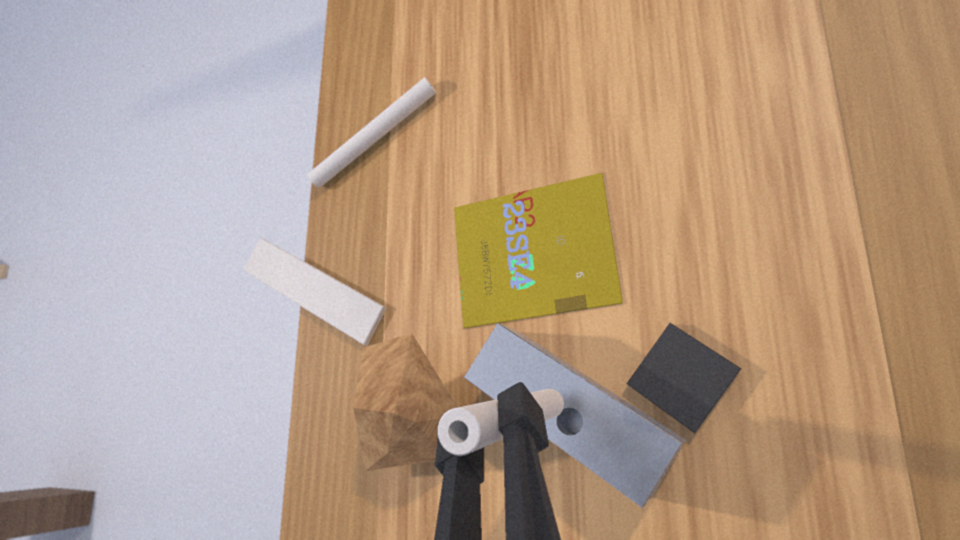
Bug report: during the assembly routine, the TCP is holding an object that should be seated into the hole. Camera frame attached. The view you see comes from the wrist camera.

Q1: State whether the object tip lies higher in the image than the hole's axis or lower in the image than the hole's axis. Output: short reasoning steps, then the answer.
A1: Tip at [549, 403], hole at [569, 421]
Gap along the axis ≈ 22.0 mm
Pushed straight in, it lands at [562, 404]
Its miss has a component of 17.3 px toward the top of the picture
Scale that way ≈ 2.2 px/mm
Offset = 17.3 / 2.2 = 7.9 mm
Answer: Higher

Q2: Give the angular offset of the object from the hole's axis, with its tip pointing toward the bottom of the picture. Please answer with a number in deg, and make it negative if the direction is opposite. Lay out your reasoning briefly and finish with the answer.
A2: Tip at [549, 403]
50 mm back along its center line: [517, 413]
If it were straight, that would be at [513, 400]
The difference has a component of 13.4 px toward the bottom of the picture
At about 2.89 px/mm, that's 13.4 / 2.89 = 4.6 mm
Its tail end leans asin(4.6 / 50) = 5° that way, so its tip points toward the top of the picture
Answer: -5

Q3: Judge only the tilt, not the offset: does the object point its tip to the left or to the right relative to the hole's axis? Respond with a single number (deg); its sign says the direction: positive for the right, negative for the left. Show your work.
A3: Tip at [549, 403]
50 mm back along its center line: [517, 413]
If it were straight, that would be at [513, 400]
The difference has a component of 3.0 px to the right
At about 2.67 px/mm, that's 3.0 / 2.67 = 1.1 mm
Its tail end leans asin(1.1 / 50) = 1° that way, so its tip points to the left
Answer: -1
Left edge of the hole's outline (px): [556, 421]
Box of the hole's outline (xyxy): [556, 407, 583, 435]
